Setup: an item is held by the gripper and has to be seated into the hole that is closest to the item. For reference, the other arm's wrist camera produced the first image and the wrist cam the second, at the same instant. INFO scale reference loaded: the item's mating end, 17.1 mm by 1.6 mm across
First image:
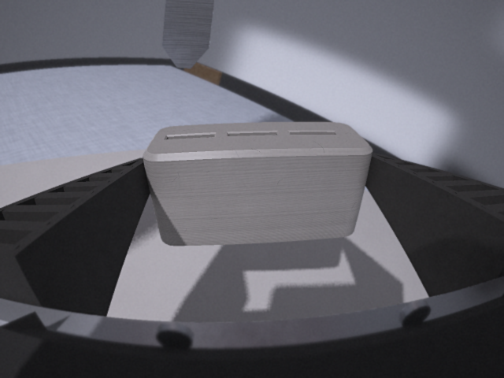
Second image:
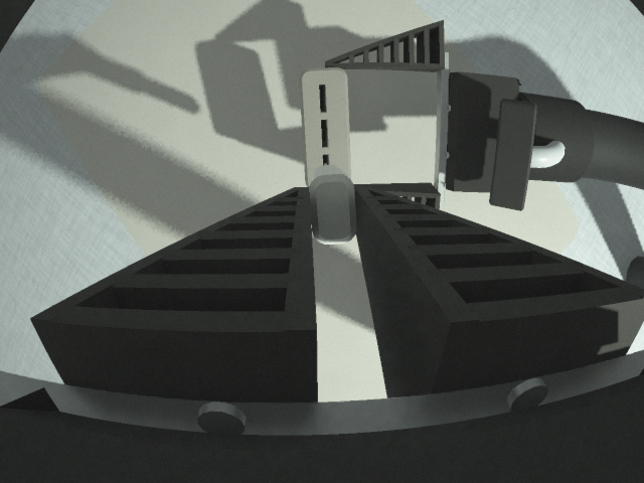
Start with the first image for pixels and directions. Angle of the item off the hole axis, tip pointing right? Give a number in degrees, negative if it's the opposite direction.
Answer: -8
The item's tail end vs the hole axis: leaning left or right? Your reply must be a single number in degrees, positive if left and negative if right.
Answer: -8
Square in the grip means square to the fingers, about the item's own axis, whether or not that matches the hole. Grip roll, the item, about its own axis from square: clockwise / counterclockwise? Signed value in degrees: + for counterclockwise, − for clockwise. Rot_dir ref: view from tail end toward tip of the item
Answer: +4
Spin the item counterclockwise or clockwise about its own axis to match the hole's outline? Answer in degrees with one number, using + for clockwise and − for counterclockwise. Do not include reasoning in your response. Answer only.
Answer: +2
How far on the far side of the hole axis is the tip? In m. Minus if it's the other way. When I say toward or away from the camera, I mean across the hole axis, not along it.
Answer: +0.0008
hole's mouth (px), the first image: (190, 135)
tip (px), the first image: (184, 68)
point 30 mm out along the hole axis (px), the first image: (184, 60)
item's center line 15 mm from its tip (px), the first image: (187, 28)
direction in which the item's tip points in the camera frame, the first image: [-0.13, 0.86, 0.50]
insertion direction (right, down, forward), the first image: [0.00, 0.85, 0.53]
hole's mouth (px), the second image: (325, 168)
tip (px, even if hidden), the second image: (326, 176)
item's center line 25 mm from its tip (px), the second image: (326, 179)
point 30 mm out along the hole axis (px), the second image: (327, 176)
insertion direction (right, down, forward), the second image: [-0.03, -0.37, 0.93]
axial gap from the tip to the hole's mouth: 0.0269 m
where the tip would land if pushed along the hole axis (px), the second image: (324, 168)
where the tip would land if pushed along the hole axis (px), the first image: (189, 135)
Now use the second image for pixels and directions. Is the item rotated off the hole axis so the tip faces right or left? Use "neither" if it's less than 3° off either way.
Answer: neither
